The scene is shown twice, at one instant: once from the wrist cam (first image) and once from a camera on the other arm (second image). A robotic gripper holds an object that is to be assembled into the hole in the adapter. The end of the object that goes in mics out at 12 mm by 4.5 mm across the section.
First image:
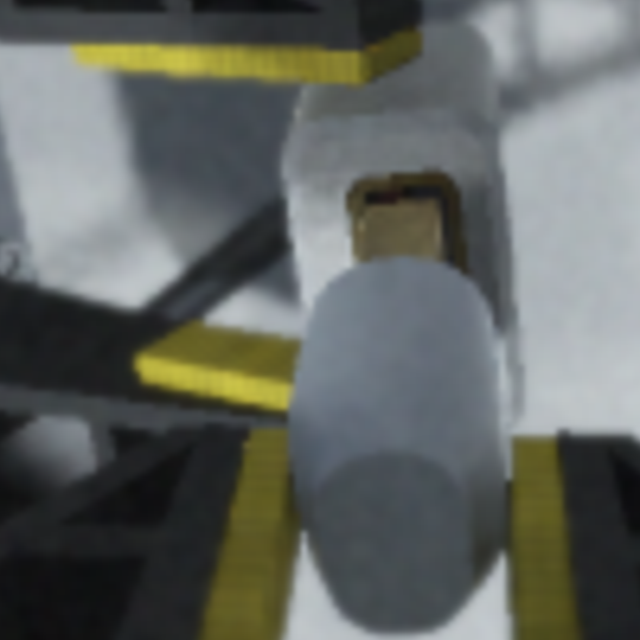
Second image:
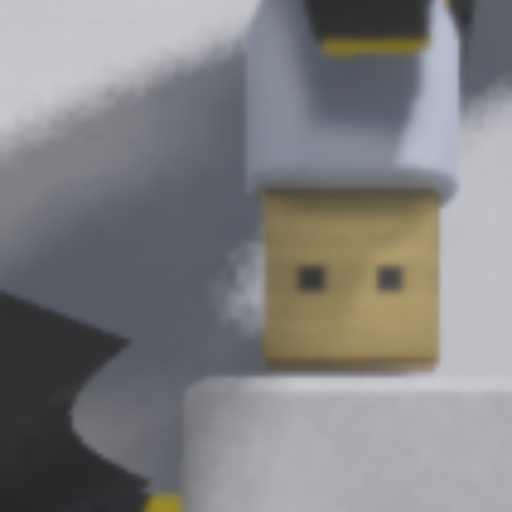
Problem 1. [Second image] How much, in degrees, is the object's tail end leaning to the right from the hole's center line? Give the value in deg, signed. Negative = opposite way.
0
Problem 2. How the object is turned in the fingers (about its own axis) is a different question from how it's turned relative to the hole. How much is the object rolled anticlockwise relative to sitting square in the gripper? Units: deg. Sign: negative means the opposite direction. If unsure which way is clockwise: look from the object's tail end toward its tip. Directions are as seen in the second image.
+7
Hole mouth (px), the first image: (413, 283)
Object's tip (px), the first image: (412, 292)
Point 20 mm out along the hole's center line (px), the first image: (403, 433)
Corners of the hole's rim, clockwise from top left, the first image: (358, 191), (444, 182), (465, 370), (384, 377)
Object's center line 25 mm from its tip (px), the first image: (398, 497)
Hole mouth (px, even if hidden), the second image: (352, 390)
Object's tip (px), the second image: (351, 366)
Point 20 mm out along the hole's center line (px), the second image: (353, 109)
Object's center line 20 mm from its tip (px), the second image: (352, 86)
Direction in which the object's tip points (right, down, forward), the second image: [0.00, 1.00, -0.10]
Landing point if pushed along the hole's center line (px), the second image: (351, 390)
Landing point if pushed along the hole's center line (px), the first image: (413, 282)
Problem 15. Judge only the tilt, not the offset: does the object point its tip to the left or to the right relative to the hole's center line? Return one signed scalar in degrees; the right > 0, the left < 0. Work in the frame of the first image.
0
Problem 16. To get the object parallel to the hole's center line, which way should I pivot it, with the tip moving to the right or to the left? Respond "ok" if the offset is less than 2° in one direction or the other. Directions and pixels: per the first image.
ok
